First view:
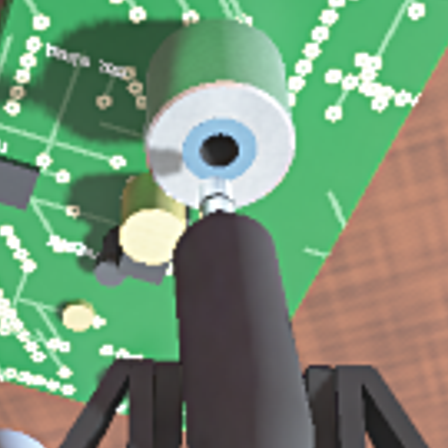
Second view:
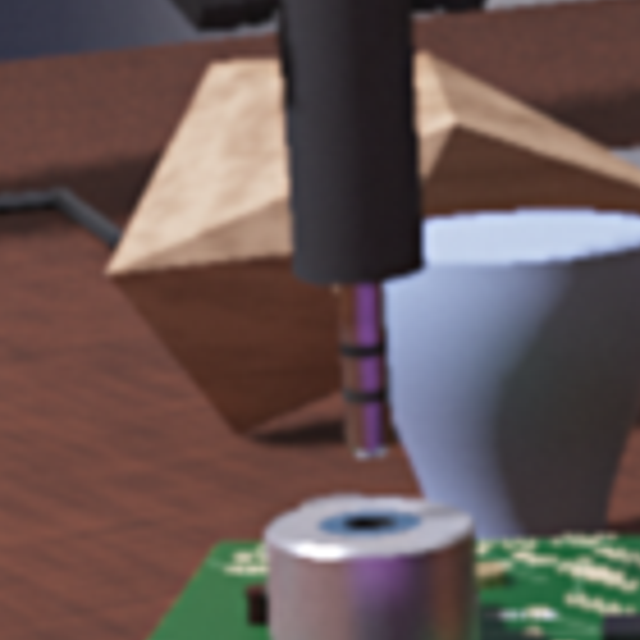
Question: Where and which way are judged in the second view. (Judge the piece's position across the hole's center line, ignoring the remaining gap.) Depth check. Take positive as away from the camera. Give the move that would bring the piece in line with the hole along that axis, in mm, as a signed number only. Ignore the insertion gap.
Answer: -1.6

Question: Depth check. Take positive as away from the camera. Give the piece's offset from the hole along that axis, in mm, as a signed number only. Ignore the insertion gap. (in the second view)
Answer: +1.6

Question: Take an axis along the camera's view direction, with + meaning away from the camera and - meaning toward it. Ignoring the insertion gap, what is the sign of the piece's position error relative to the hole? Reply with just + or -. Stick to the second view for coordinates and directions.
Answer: +

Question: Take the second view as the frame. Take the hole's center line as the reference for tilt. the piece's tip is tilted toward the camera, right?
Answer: no

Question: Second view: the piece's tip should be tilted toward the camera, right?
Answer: yes
